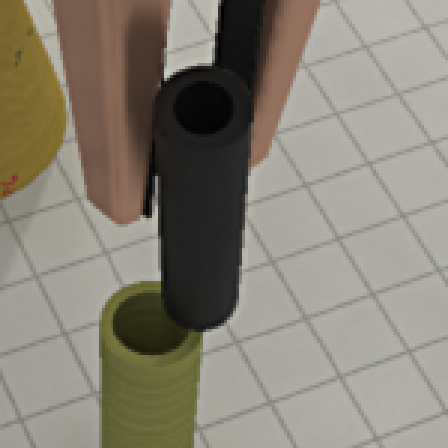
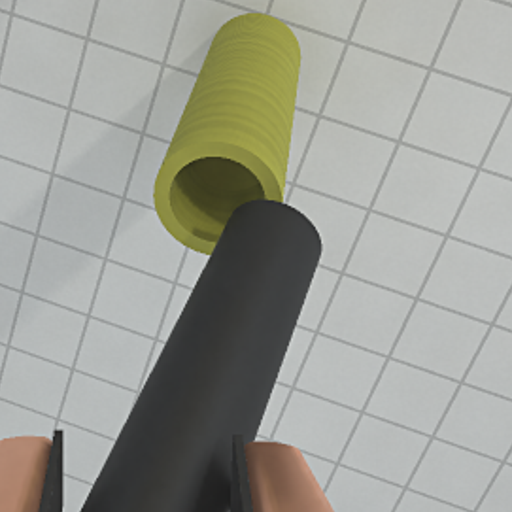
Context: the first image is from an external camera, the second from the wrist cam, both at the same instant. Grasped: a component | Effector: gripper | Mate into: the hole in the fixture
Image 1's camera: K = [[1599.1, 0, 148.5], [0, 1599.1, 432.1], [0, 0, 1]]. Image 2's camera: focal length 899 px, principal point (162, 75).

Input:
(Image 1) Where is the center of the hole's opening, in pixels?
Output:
(151, 323)
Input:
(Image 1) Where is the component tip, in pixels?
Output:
(200, 294)
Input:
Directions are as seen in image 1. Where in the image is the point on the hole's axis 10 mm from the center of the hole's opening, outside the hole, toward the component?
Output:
(153, 283)
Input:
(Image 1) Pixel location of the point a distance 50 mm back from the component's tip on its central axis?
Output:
(202, 143)
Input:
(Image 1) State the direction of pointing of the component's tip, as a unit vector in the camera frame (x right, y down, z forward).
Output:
[0.02, 0.28, 0.96]
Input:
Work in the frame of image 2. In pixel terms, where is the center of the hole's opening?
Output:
(217, 200)
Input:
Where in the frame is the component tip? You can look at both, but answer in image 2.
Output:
(273, 238)
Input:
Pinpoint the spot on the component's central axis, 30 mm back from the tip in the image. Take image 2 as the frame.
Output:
(182, 449)
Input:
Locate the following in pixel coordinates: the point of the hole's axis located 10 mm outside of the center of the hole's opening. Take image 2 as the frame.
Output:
(205, 244)
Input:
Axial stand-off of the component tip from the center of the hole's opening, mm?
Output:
3.6 mm
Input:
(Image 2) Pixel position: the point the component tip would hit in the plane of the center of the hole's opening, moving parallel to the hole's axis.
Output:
(275, 223)
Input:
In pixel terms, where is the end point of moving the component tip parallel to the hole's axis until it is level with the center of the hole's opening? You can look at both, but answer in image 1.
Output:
(198, 309)
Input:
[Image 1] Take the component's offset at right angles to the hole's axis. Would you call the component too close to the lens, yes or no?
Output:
No
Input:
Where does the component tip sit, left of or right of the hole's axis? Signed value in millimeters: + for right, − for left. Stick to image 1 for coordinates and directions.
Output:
6.9
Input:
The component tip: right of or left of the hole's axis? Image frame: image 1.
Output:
Right
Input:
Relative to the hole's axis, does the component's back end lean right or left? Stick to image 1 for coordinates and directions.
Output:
Left
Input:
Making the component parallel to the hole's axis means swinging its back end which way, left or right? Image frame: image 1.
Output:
Right
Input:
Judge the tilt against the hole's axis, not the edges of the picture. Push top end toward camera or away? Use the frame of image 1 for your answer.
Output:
away
